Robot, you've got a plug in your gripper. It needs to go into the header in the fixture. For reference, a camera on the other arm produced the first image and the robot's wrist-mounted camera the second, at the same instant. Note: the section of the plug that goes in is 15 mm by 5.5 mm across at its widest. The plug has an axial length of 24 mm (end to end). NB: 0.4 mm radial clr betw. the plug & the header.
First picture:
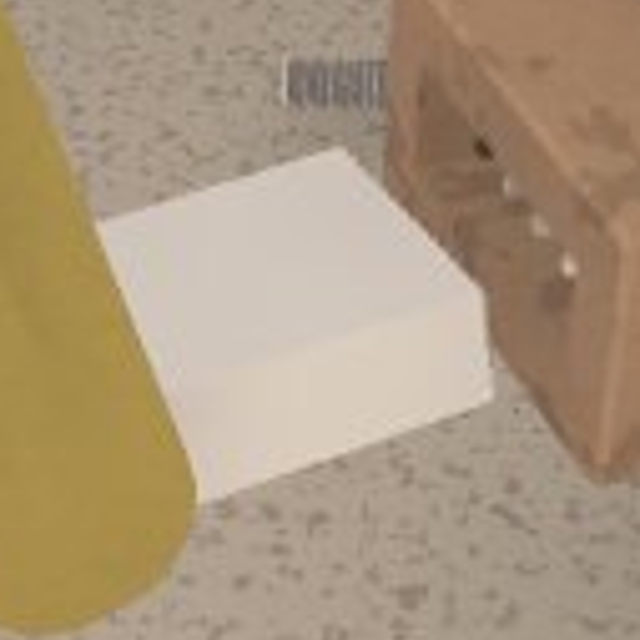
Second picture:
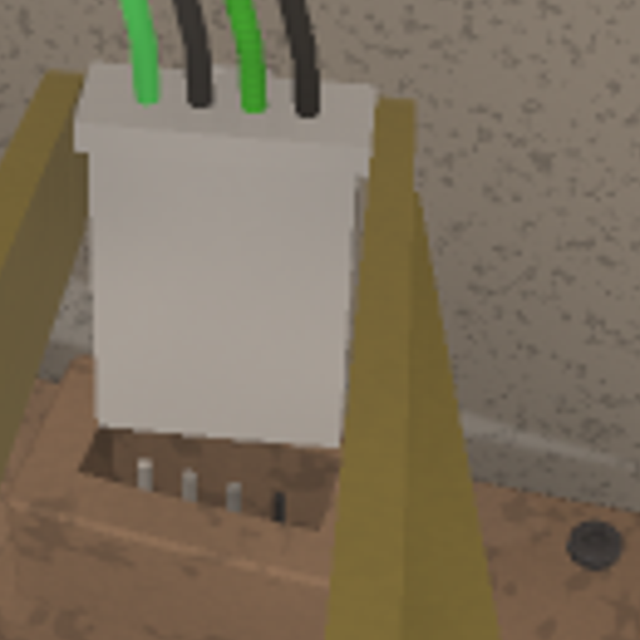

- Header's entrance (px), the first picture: [490, 213]
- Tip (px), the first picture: [420, 266]
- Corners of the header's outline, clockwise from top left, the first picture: [420, 58], [576, 263], [563, 378], [413, 170]
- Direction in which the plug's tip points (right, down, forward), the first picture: [0.90, -0.32, 0.29]
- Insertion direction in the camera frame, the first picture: [0.91, -0.24, 0.35]
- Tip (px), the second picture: [222, 410]
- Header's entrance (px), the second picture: [211, 466]
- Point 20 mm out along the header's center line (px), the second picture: [208, 247]
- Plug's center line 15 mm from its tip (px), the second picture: [225, 228]
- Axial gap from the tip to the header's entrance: 3.2 mm
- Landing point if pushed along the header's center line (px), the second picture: [223, 442]
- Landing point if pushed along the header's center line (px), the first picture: [485, 250]

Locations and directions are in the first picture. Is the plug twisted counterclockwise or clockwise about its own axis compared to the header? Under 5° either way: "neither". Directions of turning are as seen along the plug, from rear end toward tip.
Counterclockwise

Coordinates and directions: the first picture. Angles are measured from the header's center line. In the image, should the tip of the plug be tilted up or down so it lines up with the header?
down

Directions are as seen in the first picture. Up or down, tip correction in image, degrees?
Down 5°

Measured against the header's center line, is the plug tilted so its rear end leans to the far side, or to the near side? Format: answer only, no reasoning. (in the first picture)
Far side

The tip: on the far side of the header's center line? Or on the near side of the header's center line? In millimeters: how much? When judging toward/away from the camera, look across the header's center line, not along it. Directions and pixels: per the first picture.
1.5 mm to the far side

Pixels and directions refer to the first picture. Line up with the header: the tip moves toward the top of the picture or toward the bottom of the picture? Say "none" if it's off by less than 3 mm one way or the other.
none

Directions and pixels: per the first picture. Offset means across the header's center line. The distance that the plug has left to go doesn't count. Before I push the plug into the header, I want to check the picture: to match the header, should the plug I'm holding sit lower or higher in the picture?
higher

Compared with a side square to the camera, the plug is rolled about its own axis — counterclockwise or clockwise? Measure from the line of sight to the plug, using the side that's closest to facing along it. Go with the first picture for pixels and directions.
Clockwise
